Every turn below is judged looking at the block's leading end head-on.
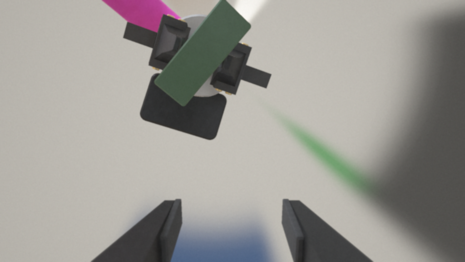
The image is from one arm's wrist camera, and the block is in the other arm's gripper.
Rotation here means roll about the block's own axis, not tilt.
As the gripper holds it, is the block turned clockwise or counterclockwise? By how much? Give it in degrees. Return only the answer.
Clockwise, 22 degrees
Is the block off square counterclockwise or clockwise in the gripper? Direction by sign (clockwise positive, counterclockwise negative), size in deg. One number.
22
